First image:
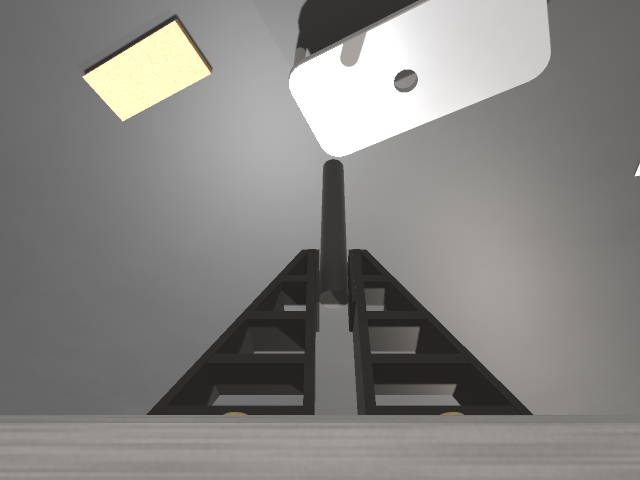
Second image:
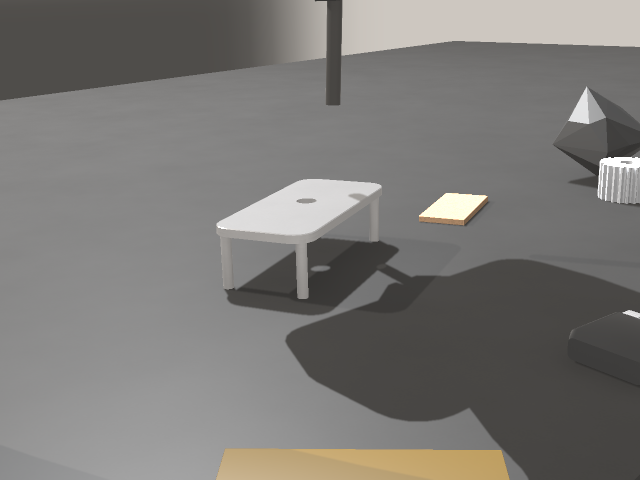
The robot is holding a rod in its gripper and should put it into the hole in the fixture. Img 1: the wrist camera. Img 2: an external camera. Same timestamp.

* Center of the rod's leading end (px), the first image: (333, 168)
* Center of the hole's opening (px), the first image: (405, 81)
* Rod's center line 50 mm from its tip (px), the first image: (333, 265)
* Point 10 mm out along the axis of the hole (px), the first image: (409, 91)
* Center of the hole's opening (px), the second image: (306, 200)
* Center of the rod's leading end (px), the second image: (333, 104)
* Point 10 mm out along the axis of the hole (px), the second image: (305, 181)
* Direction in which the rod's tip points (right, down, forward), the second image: [-0.01, 0.95, 0.32]
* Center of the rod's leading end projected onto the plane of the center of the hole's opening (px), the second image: (334, 185)
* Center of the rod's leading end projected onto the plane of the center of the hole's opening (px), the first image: (331, 112)

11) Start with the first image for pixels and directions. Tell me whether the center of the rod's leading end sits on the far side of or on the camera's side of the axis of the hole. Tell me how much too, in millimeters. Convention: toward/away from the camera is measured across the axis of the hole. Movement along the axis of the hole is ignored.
Far side, 7 mm

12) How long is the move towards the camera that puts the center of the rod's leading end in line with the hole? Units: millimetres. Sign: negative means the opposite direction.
7

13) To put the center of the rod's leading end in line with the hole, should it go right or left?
Right

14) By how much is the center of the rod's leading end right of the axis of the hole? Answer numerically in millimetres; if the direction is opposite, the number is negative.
-34

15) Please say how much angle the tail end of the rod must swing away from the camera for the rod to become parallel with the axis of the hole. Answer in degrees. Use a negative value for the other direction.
2

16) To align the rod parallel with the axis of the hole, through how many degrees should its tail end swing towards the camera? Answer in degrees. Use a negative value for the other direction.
-2

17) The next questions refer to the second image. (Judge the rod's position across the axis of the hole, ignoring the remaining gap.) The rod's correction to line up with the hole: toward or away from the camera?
Toward

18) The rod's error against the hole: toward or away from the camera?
Away

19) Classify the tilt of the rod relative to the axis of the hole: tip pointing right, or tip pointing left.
Left

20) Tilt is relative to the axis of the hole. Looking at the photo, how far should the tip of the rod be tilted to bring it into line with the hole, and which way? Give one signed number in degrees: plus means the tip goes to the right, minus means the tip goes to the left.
2°
